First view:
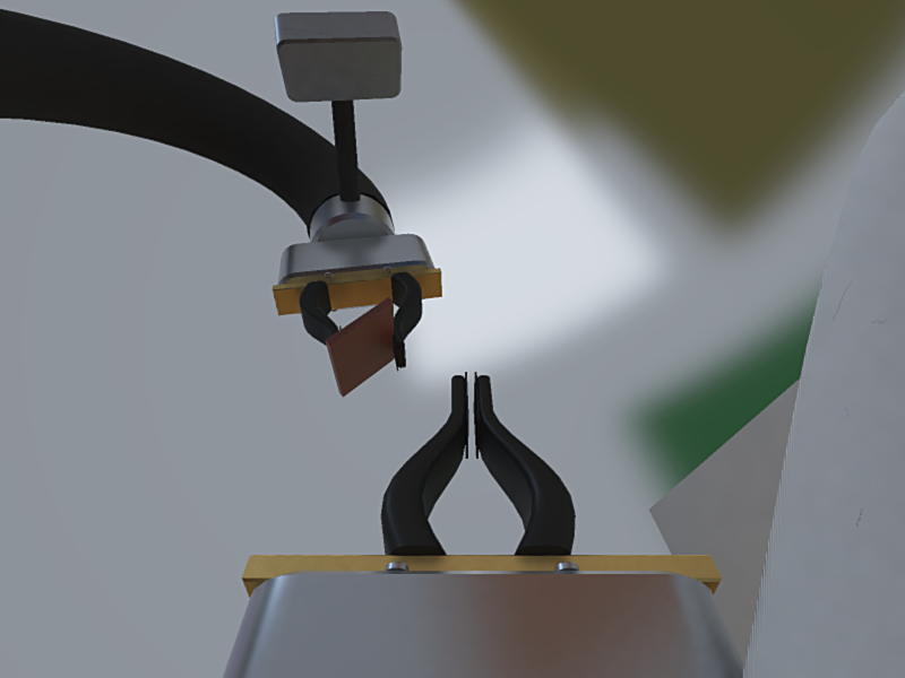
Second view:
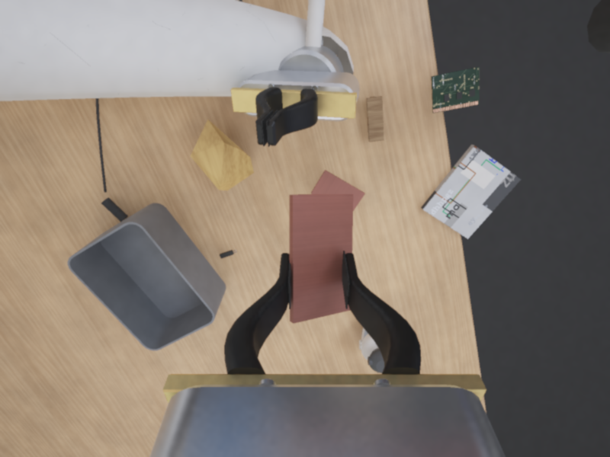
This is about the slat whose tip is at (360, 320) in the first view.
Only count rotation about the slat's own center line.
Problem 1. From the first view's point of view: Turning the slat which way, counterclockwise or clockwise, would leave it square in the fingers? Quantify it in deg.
32° clockwise
